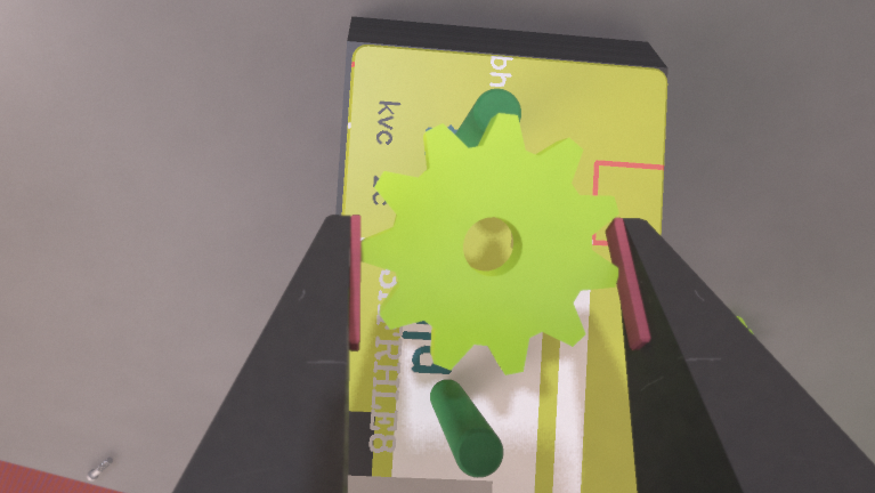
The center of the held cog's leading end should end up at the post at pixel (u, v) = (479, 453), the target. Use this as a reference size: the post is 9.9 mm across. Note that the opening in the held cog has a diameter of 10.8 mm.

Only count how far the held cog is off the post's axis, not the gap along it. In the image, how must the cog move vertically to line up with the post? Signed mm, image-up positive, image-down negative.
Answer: -41.6 mm
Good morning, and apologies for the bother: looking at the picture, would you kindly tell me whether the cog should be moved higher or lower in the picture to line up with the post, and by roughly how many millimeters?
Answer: Lower, by 41.6 mm
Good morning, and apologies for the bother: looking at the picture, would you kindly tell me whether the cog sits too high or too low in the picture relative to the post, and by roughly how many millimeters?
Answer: Too high, by 41.6 mm
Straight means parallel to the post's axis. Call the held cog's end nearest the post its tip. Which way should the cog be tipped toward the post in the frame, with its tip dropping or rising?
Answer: dropping
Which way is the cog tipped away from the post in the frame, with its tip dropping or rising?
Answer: rising
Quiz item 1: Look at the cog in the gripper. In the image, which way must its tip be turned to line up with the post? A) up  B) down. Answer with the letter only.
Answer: B
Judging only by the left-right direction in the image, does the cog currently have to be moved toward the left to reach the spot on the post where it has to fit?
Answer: Yes
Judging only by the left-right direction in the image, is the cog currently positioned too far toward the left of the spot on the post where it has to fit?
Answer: No
